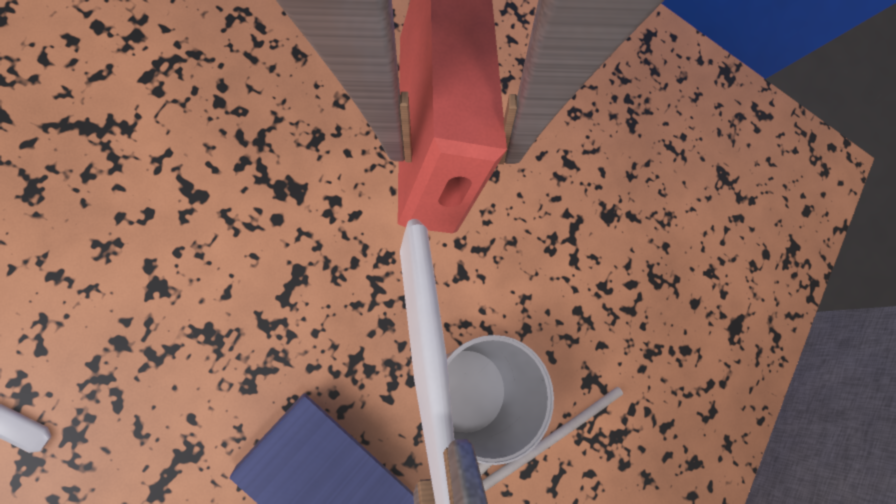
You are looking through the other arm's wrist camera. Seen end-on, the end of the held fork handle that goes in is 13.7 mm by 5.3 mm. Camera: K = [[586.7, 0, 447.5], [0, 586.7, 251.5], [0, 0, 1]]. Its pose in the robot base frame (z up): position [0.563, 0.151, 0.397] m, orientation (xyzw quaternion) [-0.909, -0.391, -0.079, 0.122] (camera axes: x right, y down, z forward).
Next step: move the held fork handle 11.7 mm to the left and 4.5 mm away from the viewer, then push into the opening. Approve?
Not yet. That move goes the wrong way. Swing the held fork handle's back end 6° to the left and 7° away from the viewer, pivoting on its leading end. Move the held fork handle 11.7 mm to the right and 4.5 mm away from the viewer. Then push it straight in.
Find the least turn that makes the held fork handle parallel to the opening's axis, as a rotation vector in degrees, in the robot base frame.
[7, 5, -4]
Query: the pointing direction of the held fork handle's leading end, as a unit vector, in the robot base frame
[-0.66, 0.60, -0.45]
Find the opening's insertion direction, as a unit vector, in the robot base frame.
[-0.64, 0.70, -0.32]
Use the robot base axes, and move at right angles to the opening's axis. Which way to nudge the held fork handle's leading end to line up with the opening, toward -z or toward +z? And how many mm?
1.6 mm -z
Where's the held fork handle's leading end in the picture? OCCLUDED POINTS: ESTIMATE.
(411, 229)
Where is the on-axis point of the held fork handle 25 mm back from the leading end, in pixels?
(422, 312)
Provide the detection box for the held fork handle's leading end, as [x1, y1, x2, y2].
[403, 219, 420, 238]
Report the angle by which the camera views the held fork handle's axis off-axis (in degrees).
52
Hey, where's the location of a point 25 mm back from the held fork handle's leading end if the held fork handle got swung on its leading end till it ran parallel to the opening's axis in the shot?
(411, 319)
